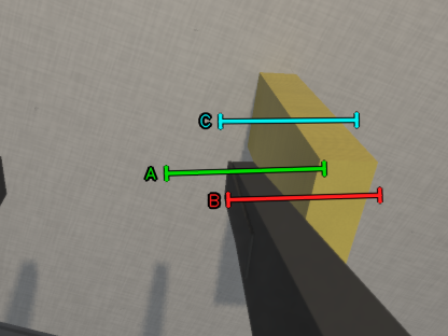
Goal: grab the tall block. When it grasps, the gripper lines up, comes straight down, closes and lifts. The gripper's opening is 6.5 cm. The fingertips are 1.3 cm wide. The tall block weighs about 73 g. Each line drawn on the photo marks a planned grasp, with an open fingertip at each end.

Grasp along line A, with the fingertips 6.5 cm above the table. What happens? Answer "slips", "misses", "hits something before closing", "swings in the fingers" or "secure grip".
hits something before closing
